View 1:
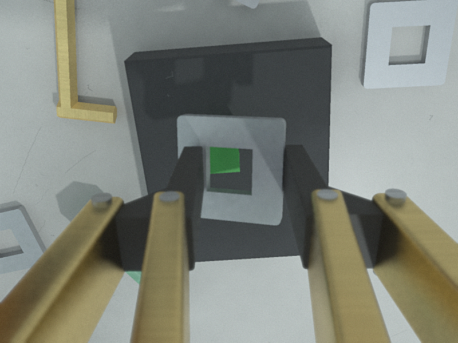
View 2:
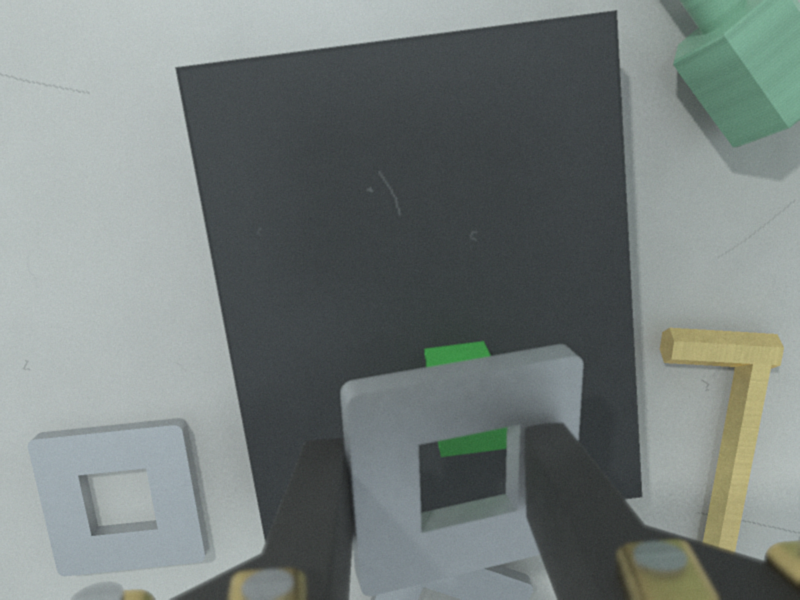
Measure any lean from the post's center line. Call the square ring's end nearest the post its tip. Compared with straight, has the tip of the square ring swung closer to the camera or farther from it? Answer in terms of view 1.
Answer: farther
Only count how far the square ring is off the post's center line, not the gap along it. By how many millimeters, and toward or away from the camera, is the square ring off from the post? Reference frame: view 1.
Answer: 1.7 mm toward the camera.
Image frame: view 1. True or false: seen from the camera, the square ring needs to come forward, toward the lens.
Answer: False
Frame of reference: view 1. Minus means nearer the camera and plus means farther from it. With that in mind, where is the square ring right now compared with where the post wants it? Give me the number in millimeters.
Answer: -1.7 mm
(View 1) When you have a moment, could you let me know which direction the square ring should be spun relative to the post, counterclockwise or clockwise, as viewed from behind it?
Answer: Counterclockwise
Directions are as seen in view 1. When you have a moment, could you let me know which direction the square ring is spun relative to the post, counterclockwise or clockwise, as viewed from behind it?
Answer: Clockwise
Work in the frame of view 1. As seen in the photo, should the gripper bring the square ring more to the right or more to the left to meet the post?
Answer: It should bring it more to the left.
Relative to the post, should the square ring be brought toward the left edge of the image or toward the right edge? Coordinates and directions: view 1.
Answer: It should be brought toward the left edge.
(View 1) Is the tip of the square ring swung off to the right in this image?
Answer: Yes.
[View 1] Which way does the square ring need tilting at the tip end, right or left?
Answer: Left
